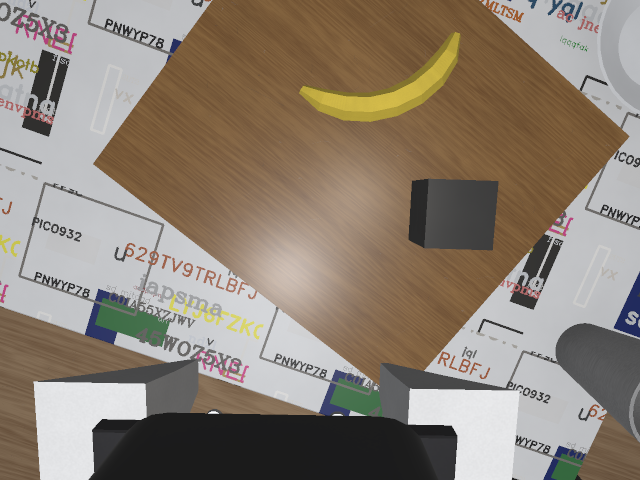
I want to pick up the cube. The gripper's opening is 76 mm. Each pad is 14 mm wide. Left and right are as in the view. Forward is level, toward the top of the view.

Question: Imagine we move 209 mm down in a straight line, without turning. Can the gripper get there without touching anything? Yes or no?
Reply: Yes
